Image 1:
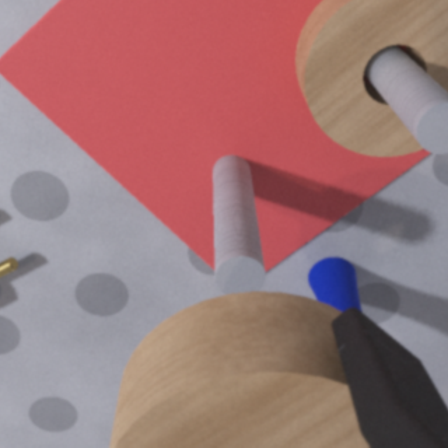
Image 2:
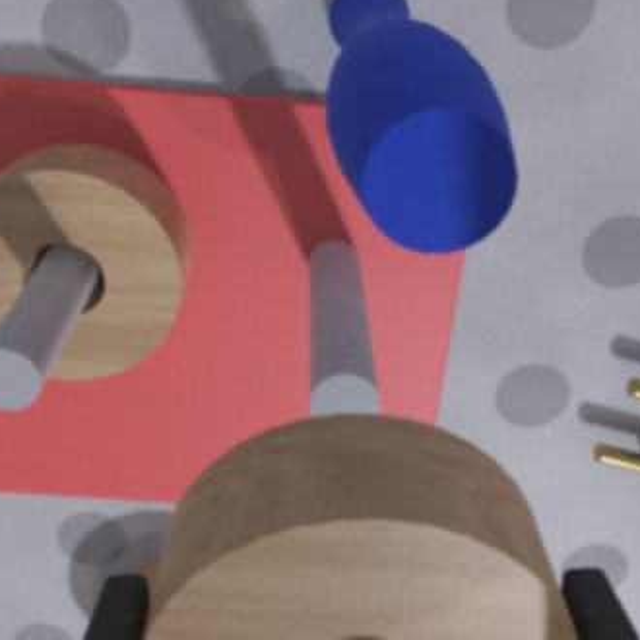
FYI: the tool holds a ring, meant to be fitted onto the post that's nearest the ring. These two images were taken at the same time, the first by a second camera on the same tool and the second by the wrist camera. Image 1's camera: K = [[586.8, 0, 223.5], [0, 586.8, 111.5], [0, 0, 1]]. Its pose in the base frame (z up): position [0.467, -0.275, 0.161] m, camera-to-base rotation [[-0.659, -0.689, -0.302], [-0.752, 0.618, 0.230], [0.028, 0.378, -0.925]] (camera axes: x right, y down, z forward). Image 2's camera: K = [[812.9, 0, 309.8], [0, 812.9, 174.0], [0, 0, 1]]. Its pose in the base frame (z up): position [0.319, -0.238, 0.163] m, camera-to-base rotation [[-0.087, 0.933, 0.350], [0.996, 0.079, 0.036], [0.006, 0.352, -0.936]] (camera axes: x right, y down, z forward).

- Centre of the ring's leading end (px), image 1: (255, 399)
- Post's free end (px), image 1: (240, 277)
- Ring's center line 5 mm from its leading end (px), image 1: (257, 425)
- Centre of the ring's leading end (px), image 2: (351, 567)
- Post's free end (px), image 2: (344, 404)
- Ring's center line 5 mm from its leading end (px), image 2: (353, 601)
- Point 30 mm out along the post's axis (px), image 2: (355, 548)
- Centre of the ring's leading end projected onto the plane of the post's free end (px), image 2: (340, 402)
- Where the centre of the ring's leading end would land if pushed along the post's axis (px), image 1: (244, 276)

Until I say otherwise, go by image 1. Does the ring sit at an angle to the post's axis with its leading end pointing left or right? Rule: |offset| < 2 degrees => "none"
none

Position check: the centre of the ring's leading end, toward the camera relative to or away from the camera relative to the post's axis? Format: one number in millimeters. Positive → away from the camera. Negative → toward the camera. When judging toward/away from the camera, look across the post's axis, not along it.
-0.2

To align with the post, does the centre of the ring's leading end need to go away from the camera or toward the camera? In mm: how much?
Away, 0.2 mm

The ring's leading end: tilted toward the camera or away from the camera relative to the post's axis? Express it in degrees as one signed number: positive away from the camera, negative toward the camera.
0

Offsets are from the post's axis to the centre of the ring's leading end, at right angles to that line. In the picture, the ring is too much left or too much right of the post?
Too much right

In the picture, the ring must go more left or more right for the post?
More left
